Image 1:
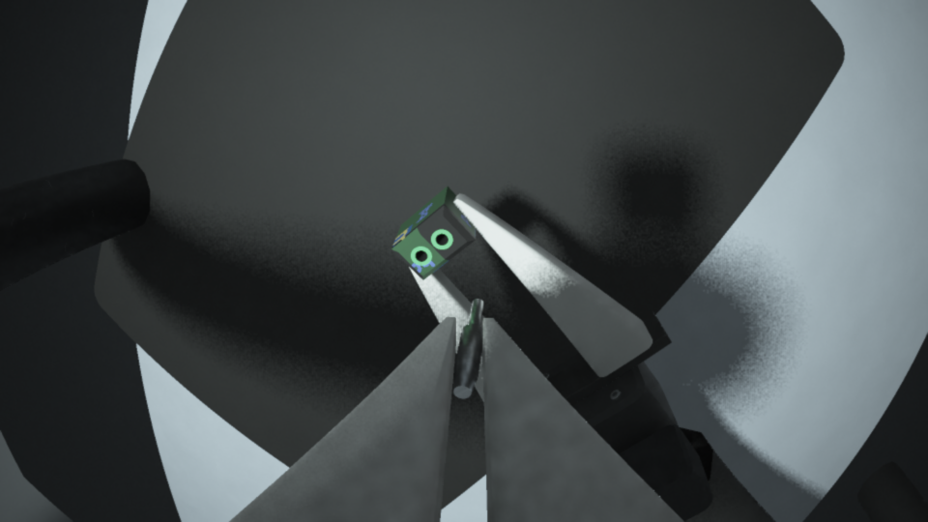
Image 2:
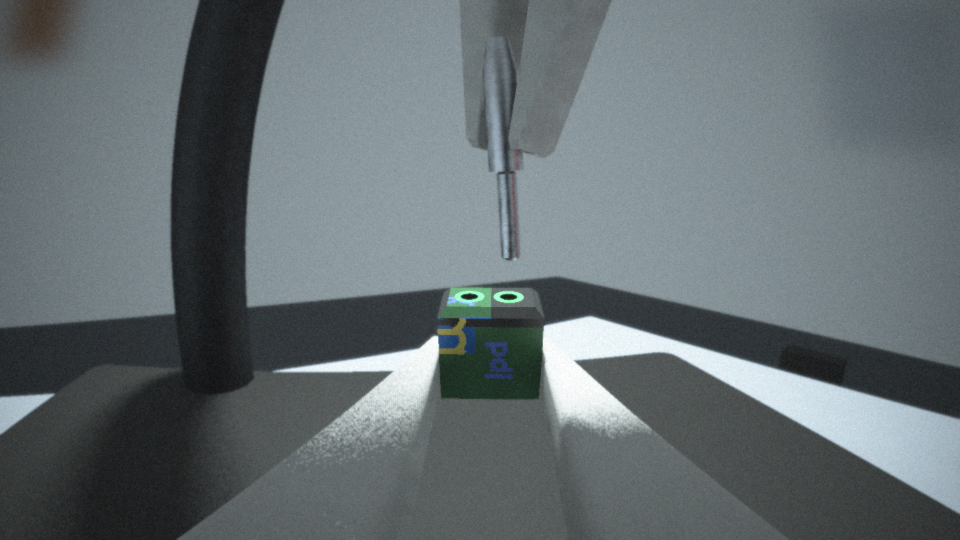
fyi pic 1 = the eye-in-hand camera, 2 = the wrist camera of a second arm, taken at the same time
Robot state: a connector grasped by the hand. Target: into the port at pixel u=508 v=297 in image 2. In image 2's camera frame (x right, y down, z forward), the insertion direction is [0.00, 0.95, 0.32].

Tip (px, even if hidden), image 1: (478, 302)
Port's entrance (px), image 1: (441, 239)
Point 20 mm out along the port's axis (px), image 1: (437, 264)
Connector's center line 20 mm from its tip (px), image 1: (472, 336)
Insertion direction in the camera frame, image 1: [0.02, -0.45, 0.89]
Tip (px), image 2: (511, 258)
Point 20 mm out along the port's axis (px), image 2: (510, 222)
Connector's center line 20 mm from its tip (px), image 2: (505, 160)
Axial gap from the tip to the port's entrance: 16.9 mm
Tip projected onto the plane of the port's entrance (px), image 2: (509, 332)
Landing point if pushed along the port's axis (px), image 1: (477, 278)
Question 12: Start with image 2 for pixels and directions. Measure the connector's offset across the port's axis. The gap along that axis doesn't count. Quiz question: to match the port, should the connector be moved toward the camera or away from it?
Away from it
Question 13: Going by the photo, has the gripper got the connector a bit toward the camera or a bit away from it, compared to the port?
A bit toward the camera, 20.7 mm.
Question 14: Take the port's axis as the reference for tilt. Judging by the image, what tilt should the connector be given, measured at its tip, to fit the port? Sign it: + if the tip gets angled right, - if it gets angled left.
-4°
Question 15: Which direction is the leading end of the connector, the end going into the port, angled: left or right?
right
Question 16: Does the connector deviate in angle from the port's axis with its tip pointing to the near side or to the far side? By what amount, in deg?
4° to the near side
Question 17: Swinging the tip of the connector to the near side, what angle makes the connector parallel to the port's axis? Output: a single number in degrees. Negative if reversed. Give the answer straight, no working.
-4
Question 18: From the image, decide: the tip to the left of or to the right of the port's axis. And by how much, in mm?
0.4 mm right
